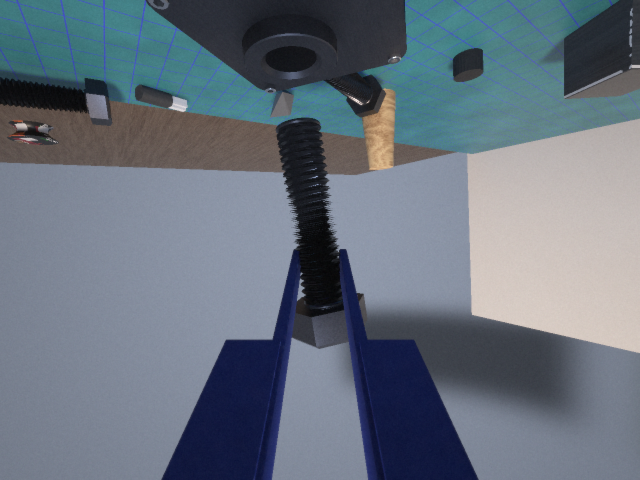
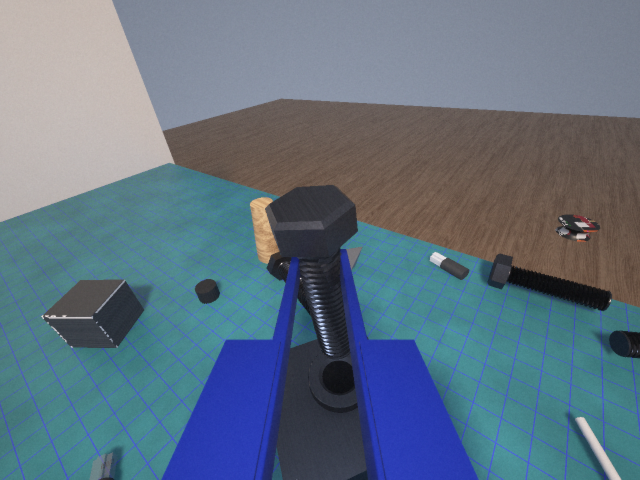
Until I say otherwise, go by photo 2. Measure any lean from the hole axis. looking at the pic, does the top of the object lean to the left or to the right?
left

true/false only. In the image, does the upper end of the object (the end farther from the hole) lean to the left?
true

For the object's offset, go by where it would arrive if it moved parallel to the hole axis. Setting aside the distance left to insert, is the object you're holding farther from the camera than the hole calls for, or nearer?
Farther

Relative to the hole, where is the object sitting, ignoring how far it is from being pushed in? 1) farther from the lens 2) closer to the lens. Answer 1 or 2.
1

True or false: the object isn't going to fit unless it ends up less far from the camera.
True
